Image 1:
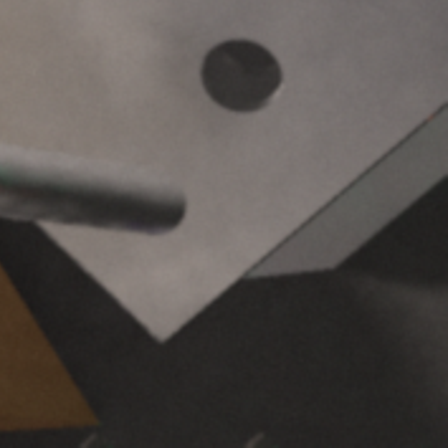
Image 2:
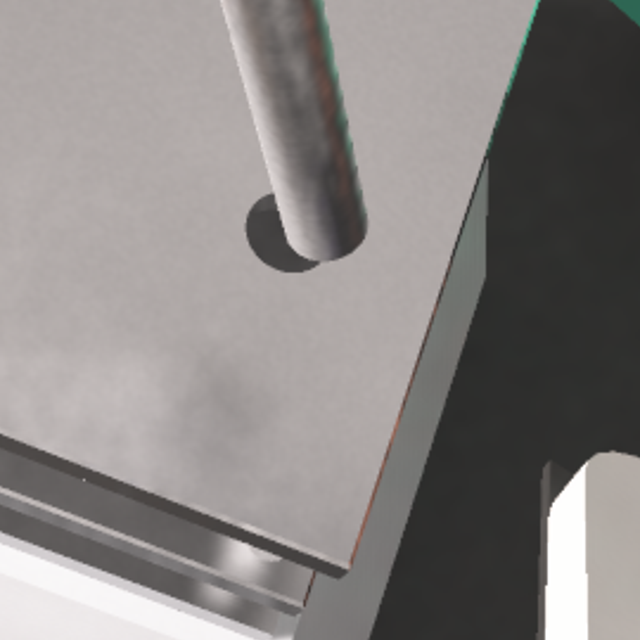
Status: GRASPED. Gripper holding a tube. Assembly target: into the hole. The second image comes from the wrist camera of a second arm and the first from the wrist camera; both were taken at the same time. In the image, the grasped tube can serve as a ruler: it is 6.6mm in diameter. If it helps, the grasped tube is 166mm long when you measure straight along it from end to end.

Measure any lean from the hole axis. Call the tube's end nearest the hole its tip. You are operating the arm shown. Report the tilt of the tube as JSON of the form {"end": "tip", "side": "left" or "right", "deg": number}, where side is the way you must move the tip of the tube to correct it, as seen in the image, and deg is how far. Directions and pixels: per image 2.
{"end": "tip", "side": "left", "deg": 22.4}

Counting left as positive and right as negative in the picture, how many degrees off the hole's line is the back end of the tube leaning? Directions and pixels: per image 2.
22.4°

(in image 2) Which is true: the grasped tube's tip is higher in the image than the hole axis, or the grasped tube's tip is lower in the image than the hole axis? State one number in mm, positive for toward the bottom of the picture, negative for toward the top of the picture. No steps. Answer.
10

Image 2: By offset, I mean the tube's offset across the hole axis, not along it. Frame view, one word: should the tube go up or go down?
up

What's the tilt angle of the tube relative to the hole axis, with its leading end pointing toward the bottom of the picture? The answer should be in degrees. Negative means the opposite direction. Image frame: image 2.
8.3

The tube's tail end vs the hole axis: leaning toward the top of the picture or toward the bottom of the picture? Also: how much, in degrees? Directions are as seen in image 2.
8.3 degrees up
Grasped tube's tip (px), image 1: (153, 202)
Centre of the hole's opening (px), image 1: (241, 75)
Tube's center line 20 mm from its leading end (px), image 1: (70, 190)
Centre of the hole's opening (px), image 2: (288, 232)
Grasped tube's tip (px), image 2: (326, 226)
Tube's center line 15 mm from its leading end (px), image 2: (299, 110)
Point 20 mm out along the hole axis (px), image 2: (347, 136)
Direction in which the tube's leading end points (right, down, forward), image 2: [0.06, 0.44, 0.89]
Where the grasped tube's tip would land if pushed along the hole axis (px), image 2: (260, 328)
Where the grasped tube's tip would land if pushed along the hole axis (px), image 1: (176, 141)

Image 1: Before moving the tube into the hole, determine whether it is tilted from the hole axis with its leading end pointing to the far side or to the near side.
Far side

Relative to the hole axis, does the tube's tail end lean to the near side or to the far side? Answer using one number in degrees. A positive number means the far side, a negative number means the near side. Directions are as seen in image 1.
-12.6

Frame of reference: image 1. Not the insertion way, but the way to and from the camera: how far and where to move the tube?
9 mm closer to the camera
